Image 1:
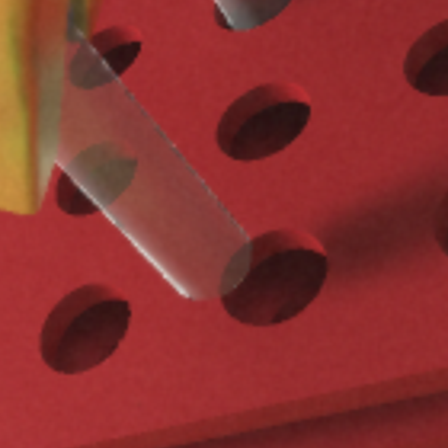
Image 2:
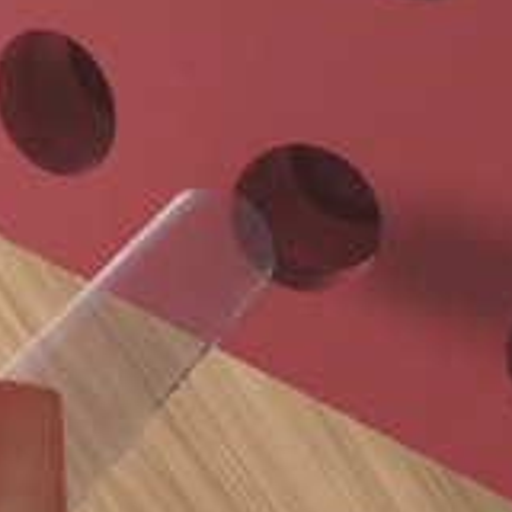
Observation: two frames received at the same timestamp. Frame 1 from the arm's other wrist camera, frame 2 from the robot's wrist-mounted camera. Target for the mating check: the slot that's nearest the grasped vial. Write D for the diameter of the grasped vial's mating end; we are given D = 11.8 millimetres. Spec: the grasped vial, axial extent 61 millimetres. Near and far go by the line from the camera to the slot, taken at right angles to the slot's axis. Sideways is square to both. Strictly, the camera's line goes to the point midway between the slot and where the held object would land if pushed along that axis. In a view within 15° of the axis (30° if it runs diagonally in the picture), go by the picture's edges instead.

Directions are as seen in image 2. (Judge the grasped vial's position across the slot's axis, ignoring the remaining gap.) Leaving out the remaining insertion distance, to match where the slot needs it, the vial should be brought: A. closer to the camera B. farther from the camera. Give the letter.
A
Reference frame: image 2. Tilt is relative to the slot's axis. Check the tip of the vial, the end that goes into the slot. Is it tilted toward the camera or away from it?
Toward the camera
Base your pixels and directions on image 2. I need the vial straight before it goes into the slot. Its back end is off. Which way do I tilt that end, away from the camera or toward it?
Toward the camera.
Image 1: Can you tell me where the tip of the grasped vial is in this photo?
[213, 264]
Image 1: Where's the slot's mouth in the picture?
[272, 276]
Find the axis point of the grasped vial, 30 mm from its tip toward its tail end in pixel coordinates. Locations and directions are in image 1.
[98, 133]
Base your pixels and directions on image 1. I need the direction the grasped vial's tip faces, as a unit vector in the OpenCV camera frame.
[0.56, 0.57, 0.60]
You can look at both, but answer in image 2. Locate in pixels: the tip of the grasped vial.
[221, 240]
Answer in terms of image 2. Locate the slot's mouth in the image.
[302, 222]
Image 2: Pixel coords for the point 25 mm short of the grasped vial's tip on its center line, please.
[79, 395]
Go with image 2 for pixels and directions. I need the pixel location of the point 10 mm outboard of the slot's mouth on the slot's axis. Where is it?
[259, 272]
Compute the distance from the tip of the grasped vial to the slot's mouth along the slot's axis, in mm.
6.9 mm
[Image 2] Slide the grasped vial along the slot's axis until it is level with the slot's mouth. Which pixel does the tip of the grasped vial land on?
[251, 208]
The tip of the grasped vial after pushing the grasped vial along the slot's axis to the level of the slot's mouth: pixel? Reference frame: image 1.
[236, 291]
